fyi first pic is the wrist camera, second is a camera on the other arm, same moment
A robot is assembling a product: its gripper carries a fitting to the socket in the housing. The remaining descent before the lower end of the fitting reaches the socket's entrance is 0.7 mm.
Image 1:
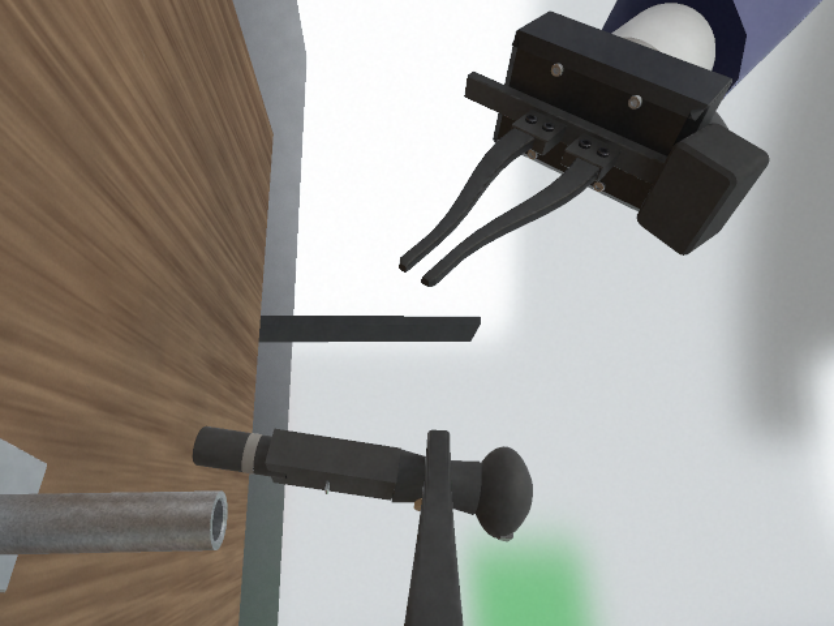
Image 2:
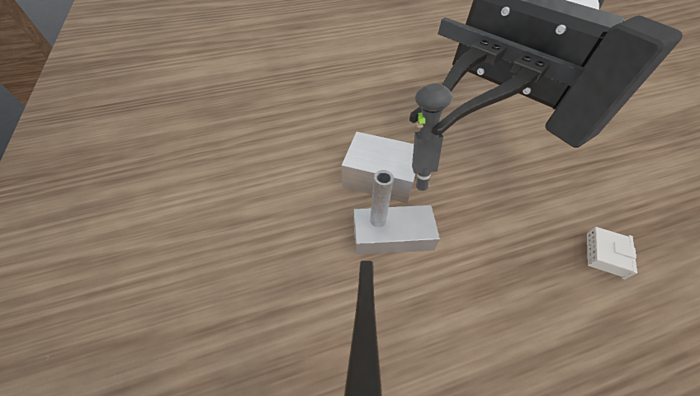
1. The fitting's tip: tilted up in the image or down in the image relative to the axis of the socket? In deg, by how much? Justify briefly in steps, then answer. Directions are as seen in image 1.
Tip at (200, 445)
50 mm back along its center line: (475, 487)
If it were straight, that would be at (478, 442)
The difference has a component of 45.2 px down in the image
At about 5.67 px/mm, that's 45.2 / 5.67 = 8.0 mm
Its tail end leans asin(8.0 / 50) = 9° that way, so its tip points up in the image
So: up, 9°
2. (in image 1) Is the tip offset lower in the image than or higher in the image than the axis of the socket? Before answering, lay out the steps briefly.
Tip at (200, 445), socket at (219, 520)
Gap along the axis ≈ 0.7 mm
Pushed straight in, it lands at (196, 445)
Its miss has a component of 75.1 px up in the image
Scale that way ≈ 5.48 px/mm
Offset = 75.1 / 5.48 = 13.7 mm
So: higher
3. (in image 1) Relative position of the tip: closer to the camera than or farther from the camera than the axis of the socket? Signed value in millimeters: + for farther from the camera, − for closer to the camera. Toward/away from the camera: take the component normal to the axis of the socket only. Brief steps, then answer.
Image 1: tip at (200, 445), socket at (219, 520)
Image 2: tip at (422, 186), socket at (383, 177)
Let g be the gap along the axis, d the offset away from image 1's camera, and s the offset downward in image 1
s ≈ -13.7 mm
In image 1 it looks -4.4 mm out along the axis: 0.96 g + 0.28 d + 0.02 s = -4.4
In image 2 it looks 22.0 mm across the axis (right is positive): -0.88 d - 0.47 s = 22.0
Solving: g = 0.9 mm, d = -17.7 mm
So: -17.7
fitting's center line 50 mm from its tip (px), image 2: (432, 107)
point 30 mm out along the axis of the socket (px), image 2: (389, 139)
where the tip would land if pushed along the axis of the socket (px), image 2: (421, 187)
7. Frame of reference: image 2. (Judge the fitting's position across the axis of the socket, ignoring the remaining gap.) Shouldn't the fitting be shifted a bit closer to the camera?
No
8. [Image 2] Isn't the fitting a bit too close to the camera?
Yes
